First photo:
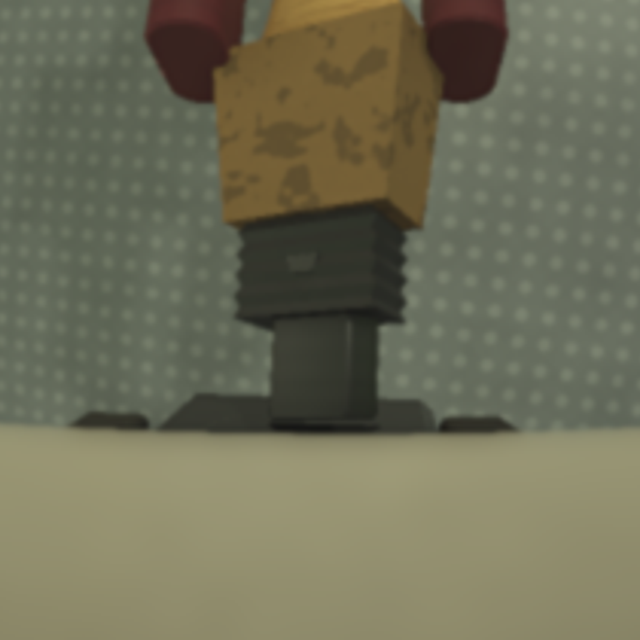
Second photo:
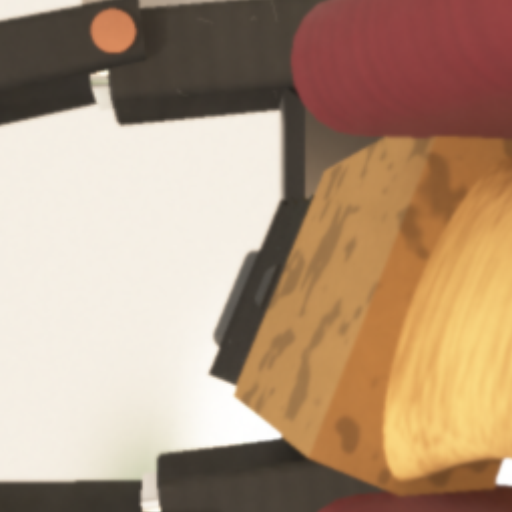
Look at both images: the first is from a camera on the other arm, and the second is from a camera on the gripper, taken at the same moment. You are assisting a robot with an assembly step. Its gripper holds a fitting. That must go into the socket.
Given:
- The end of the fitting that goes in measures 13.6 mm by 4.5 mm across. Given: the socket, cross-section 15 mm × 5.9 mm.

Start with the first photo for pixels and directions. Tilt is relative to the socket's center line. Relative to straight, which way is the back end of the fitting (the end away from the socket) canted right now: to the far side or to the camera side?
Far side

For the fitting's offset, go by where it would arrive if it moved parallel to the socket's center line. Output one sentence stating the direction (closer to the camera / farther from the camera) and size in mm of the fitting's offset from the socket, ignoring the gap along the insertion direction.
The fitting is 11.5 mm closer to the camera.

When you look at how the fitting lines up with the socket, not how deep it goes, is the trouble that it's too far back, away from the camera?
No

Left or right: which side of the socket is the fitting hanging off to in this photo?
left

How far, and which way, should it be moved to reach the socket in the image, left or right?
0.9 mm right

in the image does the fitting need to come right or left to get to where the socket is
right

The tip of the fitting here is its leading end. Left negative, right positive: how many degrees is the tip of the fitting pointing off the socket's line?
-2°
